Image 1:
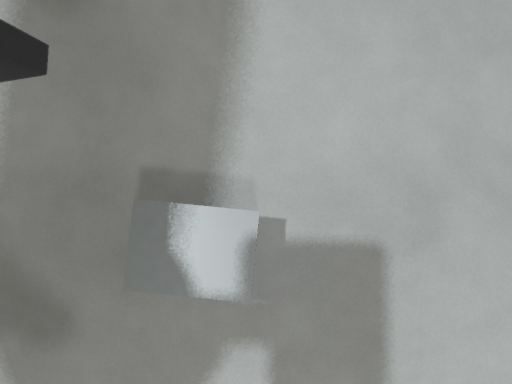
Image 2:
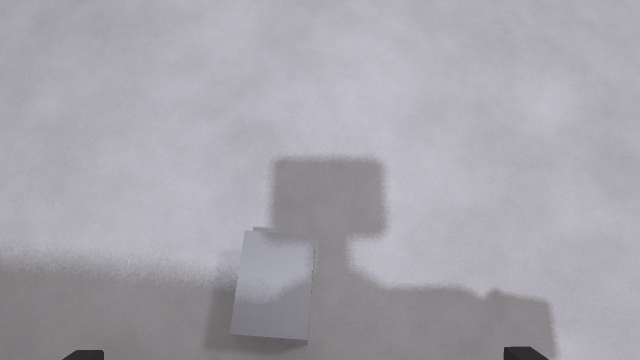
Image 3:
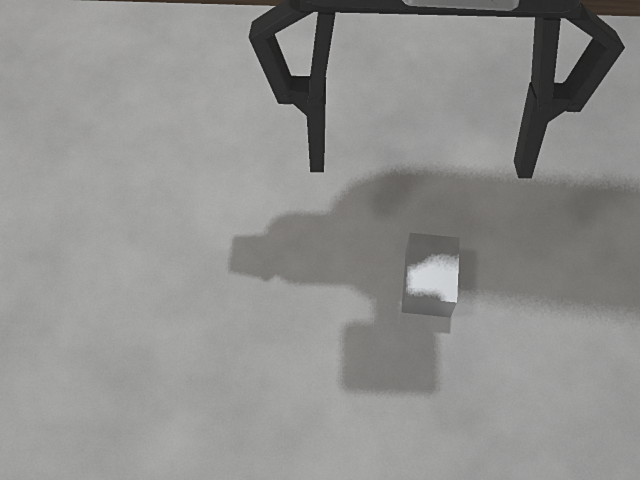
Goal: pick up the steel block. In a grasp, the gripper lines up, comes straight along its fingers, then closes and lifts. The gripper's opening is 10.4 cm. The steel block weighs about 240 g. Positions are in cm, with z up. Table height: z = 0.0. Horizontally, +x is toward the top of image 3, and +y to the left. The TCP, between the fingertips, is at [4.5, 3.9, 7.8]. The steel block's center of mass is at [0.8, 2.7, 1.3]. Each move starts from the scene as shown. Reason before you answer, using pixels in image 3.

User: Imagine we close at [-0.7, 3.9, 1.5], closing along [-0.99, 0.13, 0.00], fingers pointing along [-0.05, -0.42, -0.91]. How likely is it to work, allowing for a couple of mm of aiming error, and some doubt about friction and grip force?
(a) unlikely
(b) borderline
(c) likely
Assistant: Open fingertips: [405, 383] and [419, 219]
Their height above the table: 1.5 cm
Way in: clear.
The fingers overlap it by 1.2 cm from their tips.
Width at the pads: 4.1 cm
Once gripped, the pads press on it head-on.
Weight: about 240 g
Center of mass: [430, 275]
The pads can hold that.
Answer: c

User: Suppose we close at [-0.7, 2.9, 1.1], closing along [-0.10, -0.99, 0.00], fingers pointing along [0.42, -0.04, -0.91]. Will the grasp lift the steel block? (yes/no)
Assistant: Open fingertips: [340, 292] and [516, 308]
Their height above the table: 1.1 cm
Way in: clear.
The fingers overlap it by 1.5 cm from their tips.
Width at the pads: 2.9 cm
Once gripped, the pads press on it head-on.
Weight: about 240 g
Center of mass: [430, 275]
The pads can hold that.
Answer: yes

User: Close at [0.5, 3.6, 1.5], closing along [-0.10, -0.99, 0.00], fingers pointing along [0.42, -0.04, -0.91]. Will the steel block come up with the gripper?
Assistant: Open fingertips: [329, 271] and [504, 287]
Their height above the table: 1.5 cm
Way in: clear.
The fingers overlap it by 1.5 cm from their tips.
Width at the pads: 2.9 cm
Once gripped, the pads press on it head-on.
Weight: about 240 g
Center of mass: [430, 275]
The pads can hold that.
Answer: Yes

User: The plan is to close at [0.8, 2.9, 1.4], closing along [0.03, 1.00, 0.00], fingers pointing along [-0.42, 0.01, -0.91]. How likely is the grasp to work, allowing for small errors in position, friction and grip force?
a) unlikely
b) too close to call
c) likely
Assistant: Open fingertips: [340, 272] and [515, 277]
Their height above the table: 1.4 cm
Way in: clear.
The fingers overlap it by 1.6 cm from their tips.
Width at the pads: 3.0 cm
Once gripped, the pads press on it head-on.
Weight: about 240 g
Center of mass: [430, 275]
The pads can hold that.
Answer: c

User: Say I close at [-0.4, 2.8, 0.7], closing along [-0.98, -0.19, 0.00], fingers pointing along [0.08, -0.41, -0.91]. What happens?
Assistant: Open fingertips: [408, 222] and [452, 382]
Their height above the table: 0.7 cm
Way in: clear.
The fingers overlap it by 2.4 cm from their tips.
Width at the pads: 4.3 cm
Once gripped, the pads press on it about 5° from head-on.
Weight: about 240 g
Center of mass: [430, 275]
The pads can hold that.
Answer: It's held firmly, and lifts cleanly.

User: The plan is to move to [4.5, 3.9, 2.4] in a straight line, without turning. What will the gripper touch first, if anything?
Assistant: Path of the gripper's tip: [419, 166] to [409, 212]
Height above the table: 7.8 cm to 2.4 cm
Nothing is in the way.
Answer: Nothing
